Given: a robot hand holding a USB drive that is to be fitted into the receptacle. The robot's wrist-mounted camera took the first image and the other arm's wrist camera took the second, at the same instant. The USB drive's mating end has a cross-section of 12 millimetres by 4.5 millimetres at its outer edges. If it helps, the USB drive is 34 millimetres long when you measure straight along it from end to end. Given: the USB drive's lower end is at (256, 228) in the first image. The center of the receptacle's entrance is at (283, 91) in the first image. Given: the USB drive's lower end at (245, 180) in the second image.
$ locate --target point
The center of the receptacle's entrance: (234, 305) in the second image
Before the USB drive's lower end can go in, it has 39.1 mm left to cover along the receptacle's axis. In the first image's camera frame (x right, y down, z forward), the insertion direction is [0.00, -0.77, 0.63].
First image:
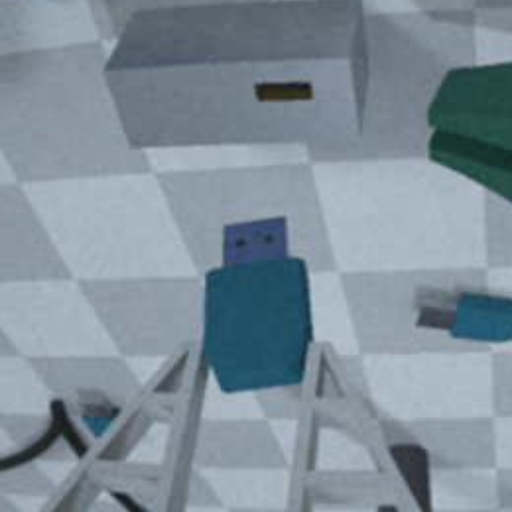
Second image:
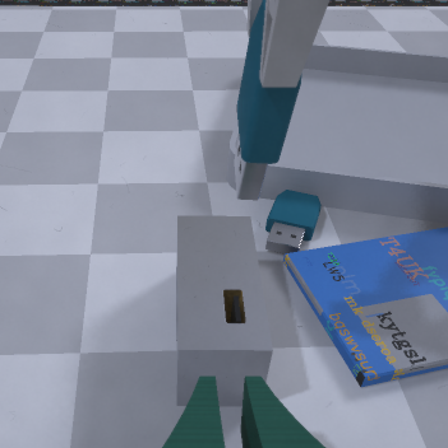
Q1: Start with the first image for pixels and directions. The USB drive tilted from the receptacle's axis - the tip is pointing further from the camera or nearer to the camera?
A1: Further
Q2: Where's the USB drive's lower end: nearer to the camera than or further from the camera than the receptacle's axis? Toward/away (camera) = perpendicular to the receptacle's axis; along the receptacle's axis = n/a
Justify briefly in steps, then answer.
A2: The first image: tip at (256, 228), receptacle at (283, 91)
The second image: tip at (245, 180), receptacle at (234, 305)
Let g be the gap along the axis, d the offset away from the first image's camera, and s the offset to the right in the first image
s ≈ 1.2 mm
In the first image it looks 25.6 mm out along the axis: 0.64 g + 0.77 d = 25.6
In the second image it looks -1.0 mm across the axis (right is positive): -0.98 d - 0.18 s = -1.0
Solving: g = 39.0 mm, d = 0.8 mm
Answer: Further
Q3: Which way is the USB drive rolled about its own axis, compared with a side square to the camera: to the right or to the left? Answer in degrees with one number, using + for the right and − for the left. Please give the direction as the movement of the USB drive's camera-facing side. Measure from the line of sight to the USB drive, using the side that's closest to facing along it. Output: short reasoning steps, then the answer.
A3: Across its tip, its midline runs from (225, 233) to (288, 223)
Square to the camera, that would run from (224, 228) to (288, 227)
So it's rolled about 10° to the left
Answer: -10
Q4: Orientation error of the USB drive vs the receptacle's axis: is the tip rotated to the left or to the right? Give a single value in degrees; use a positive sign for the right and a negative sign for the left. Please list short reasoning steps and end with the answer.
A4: Tip at (256, 228)
30 mm back along its center line: (259, 356)
If it were straight, that would be at (227, 364)
The difference has a component of 29.1 px to the right
At about 6.1 px/mm, that's 29.1 / 6.1 = 4.8 mm
Its tail end leans asin(4.8 / 30) = 9° that way, so its tip points to the left
Answer: -9
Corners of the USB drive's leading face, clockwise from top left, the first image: (222, 224), (286, 214), (290, 232), (227, 241)
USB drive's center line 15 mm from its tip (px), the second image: (259, 121)
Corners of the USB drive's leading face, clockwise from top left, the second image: (233, 160), (254, 162), (258, 201), (236, 200)
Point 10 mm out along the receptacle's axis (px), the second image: (237, 278)
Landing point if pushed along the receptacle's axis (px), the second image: (230, 308)
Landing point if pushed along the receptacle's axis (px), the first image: (288, 95)
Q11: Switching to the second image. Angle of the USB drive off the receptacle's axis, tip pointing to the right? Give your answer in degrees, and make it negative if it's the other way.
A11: -5
